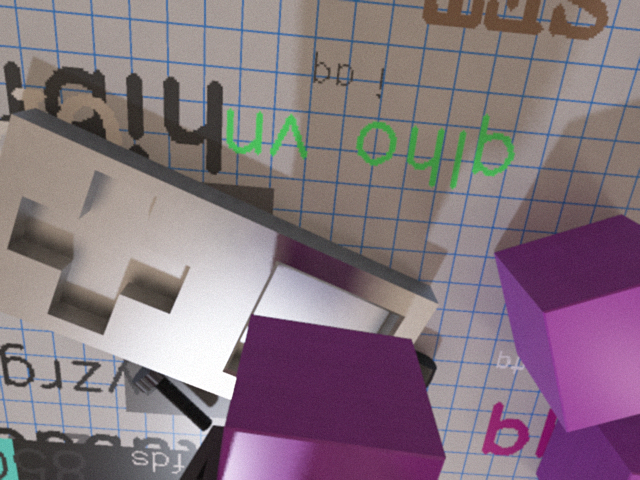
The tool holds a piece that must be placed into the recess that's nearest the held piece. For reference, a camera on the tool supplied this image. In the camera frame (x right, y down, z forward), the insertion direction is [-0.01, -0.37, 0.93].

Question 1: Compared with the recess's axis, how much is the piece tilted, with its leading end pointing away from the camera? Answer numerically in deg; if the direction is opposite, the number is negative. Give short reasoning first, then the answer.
If it were straight, the piece would be seen about 38° from end-on
It's seen about 39° from end-on
Its back end leans 39 - 38 = 1° further from the camera, so its leading end points nearer to the camera
Final answer: -1
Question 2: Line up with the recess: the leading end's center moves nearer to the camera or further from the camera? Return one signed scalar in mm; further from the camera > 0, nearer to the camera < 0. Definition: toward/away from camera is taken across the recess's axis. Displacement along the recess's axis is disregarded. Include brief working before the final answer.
Leading end at [317, 390], recess at [311, 345]
Gap along the axis ≈ 32.4 mm
Pushed straight in, it lands at [317, 333]
Its miss has a component of 11.4 px nearer to the camera
Scale that way ≈ 2.34 px/mm
Offset = 11.4 / 2.34 = 4.9 mm
Final answer: 4.9
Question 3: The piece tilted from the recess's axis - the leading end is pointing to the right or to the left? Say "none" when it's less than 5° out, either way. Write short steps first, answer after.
Leading end at [317, 390]
30 mm back along its center line: [317, 468]
If it were straight, that would be at [318, 466]
The difference has a component of 0.9 px to the left
At about 3.96 px/mm, that's 0.9 / 3.96 = 0.2 mm
Its back end leans asin(0.2 / 30) = 0° that way
Final answer: none
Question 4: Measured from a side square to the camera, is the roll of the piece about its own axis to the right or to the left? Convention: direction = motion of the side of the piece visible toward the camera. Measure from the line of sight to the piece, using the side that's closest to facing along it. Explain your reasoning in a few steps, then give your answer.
Across its leading end, its midline runs from [242, 379] to [391, 401]
Square to the camera, that would run from [242, 389] to [393, 390]
So it's rolled about 10° to the right
Final answer: right
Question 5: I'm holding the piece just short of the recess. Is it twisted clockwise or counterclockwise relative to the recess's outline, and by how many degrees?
Counterclockwise, 16 degrees.
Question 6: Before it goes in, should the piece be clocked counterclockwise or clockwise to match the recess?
clockwise
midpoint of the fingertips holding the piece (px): [316, 454]
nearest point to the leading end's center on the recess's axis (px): [310, 403]
